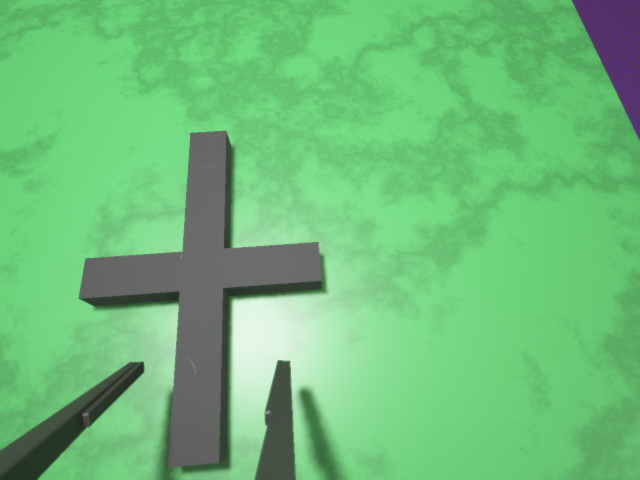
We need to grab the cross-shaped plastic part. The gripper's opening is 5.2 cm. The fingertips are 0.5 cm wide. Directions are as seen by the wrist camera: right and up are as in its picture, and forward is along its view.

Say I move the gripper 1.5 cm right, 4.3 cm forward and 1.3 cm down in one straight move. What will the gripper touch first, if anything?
The cross-shaped plastic part

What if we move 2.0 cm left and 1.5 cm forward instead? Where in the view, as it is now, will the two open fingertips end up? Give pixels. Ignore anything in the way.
(112, 355) and (233, 354)

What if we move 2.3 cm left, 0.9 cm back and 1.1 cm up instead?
(71, 344) and (212, 343)

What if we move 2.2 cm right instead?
(201, 366) and (333, 365)

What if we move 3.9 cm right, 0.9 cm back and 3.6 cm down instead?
(240, 471) and (381, 469)

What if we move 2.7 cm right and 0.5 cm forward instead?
(217, 362) and (346, 361)

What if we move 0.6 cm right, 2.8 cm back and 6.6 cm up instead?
(125, 190) and (286, 188)

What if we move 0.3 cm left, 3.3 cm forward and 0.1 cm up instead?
(168, 341) and (278, 340)

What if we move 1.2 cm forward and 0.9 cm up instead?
(157, 336) and (280, 335)
